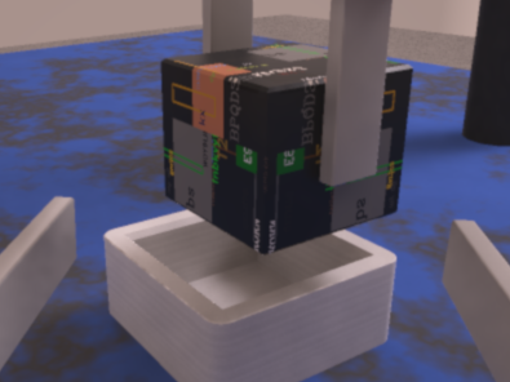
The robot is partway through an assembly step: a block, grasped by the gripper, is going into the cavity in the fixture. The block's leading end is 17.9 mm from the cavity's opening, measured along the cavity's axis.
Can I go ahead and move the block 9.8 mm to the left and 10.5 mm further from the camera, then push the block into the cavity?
Yes. It's already straight, so go ahead.

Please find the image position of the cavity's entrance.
(244, 244)

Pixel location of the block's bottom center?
(277, 206)

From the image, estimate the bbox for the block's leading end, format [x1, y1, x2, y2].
[169, 169, 392, 255]

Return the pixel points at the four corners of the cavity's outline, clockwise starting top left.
(131, 235), (258, 200), (364, 254), (223, 304)

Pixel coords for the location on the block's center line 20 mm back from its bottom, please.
(279, 141)

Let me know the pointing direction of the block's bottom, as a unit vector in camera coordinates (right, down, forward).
[0.01, 0.92, 0.39]

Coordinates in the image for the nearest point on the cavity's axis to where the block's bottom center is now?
(245, 192)

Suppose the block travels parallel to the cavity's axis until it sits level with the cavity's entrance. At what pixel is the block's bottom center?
(275, 260)
